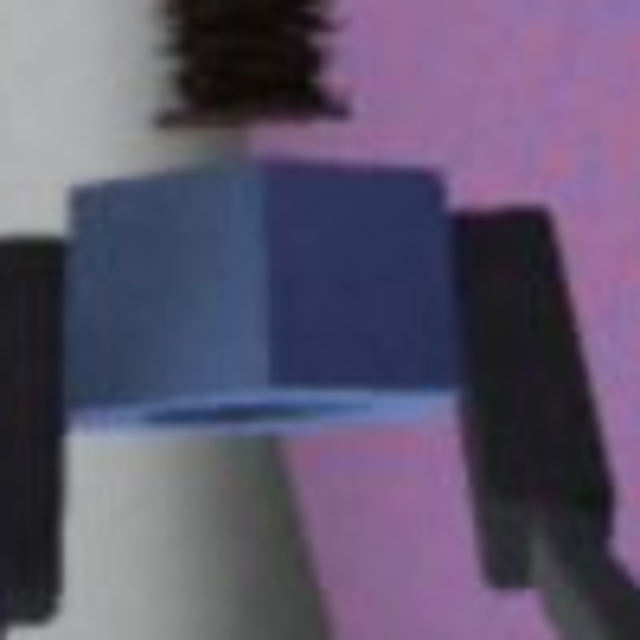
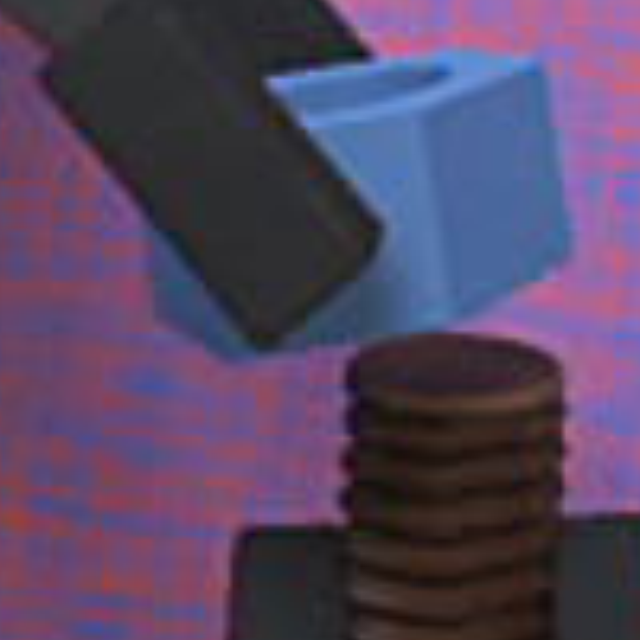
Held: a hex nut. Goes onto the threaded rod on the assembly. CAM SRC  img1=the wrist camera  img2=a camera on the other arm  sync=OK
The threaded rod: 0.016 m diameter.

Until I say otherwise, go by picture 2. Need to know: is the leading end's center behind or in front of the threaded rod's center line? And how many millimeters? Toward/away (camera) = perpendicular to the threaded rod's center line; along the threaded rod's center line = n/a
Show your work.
Picture 2: leading end at [364, 290], threaded rod at [456, 363]
Picture 1: leading end at [254, 196], threaded rod at [252, 126]
Let g be the gap along the axis, d the offset away from picture 2's camera, and s the offset to the right in picture 2
s ≈ -6.5 mm
In picture 2 it looks 4.5 mm out along the axis: 0.96 g + 0.29 d + 0.01 s = 4.5
In picture 1 it looks 0.0 mm across the axis (right is positive): 1.0 d + 0.06 s = 0.0
Solving: g = 4.6 mm, d = 0.4 mm
=> 0.4 mm behind
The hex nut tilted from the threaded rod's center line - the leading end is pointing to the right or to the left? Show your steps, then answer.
Leading end at [364, 290]
10 mm back along its center line: [341, 145]
If it were straight, that would be at [370, 143]
The difference has a component of 28.2 px to the left
At about 14.41 px/mm, that's 28.2 / 14.41 = 2.0 mm
Its back end leans asin(2.0 / 10) = 12° that way, so its leading end points to the right
=> Right
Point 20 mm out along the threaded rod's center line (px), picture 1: [262, 427]
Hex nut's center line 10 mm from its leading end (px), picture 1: [259, 353]
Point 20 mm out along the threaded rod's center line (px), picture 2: [467, 68]
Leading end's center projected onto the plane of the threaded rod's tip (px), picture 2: [361, 359]
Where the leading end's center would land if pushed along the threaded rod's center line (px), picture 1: [252, 126]
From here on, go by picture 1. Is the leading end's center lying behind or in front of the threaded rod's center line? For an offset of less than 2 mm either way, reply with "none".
In front
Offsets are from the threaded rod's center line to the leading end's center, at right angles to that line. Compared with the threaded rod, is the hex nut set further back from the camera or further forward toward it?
Further forward
